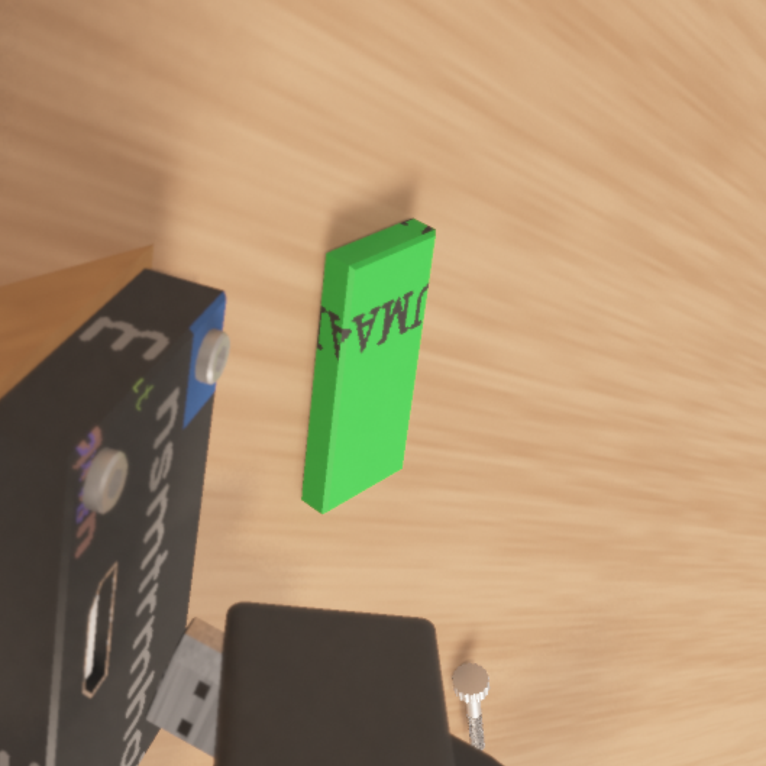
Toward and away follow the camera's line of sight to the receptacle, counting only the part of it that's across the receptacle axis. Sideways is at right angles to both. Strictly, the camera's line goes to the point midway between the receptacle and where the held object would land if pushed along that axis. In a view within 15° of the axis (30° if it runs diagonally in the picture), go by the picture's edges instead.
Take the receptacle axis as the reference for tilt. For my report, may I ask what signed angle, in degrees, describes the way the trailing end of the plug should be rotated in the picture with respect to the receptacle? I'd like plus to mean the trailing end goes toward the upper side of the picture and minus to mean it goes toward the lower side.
+9.4°
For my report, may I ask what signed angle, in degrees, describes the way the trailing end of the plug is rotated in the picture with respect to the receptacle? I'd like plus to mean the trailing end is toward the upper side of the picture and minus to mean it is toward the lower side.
-9.4°
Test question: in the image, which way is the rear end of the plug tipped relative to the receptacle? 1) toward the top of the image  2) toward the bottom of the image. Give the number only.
2
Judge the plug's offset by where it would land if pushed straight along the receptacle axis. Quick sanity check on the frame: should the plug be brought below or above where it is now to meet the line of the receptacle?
Above
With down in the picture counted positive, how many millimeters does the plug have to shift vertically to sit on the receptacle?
-1 mm
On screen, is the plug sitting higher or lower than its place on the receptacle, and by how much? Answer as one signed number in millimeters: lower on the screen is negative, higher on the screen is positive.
-1 mm
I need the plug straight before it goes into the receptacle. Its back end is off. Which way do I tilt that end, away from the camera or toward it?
Toward the camera.
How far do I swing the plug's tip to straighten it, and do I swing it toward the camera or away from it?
9.3°, away from the camera
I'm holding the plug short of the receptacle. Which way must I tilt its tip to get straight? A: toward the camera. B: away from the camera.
B
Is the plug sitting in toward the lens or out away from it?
out
